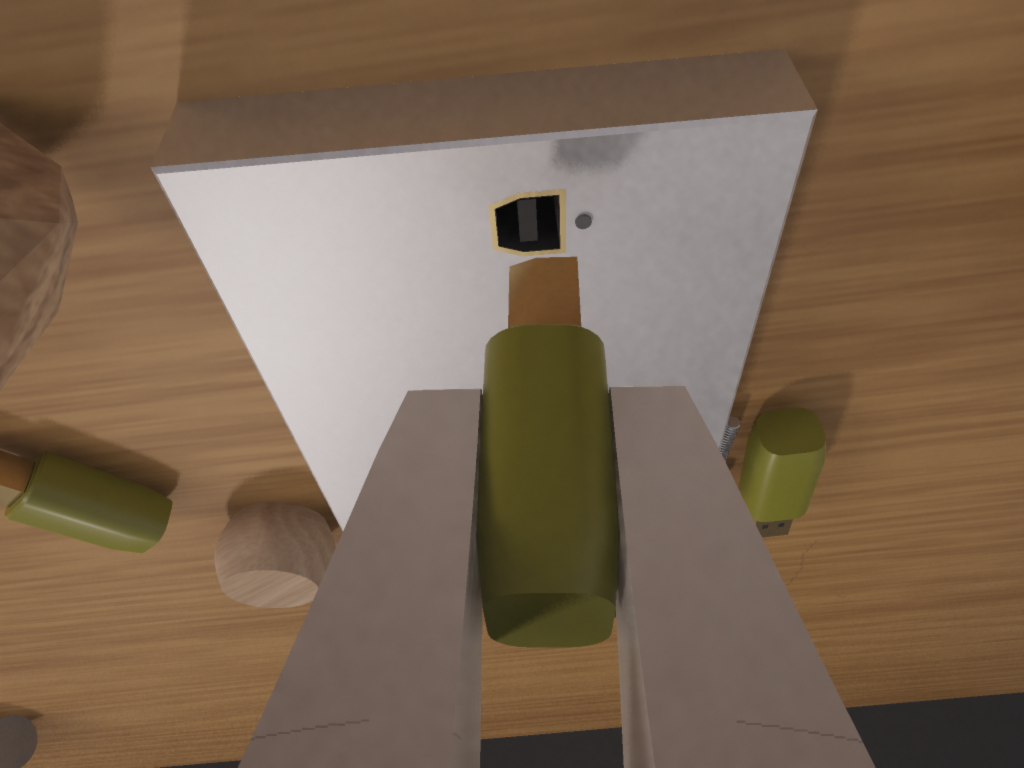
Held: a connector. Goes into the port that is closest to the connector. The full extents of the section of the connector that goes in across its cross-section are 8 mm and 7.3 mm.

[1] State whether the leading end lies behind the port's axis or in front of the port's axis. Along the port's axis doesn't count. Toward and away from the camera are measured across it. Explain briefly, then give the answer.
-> Leading end at (543, 282), port at (528, 225)
Gap along the axis ≈ 10.8 mm
Pushed straight in, it lands at (536, 219)
Its miss has a component of 5.0 px toward the viewer
Scale that way ≈ 6.51 px/mm
Offset = 5.0 / 6.51 = 0.8 mm
So: In front
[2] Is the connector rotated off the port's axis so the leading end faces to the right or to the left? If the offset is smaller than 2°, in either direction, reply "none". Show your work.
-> Leading end at (543, 282)
30 mm back along its center line: (547, 528)
If it were straight, that would be at (571, 527)
The difference has a component of 23.4 px to the left
At about 11.6 px/mm, that's 23.4 / 11.6 = 2.0 mm
Its tail end leans asin(2.0 / 30) = 4° that way, so its leading end points to the right
So: Right
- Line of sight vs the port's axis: 40°
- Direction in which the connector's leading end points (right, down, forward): [0.01, -0.79, 0.61]
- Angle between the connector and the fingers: 0°
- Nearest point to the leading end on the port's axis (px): (534, 288)
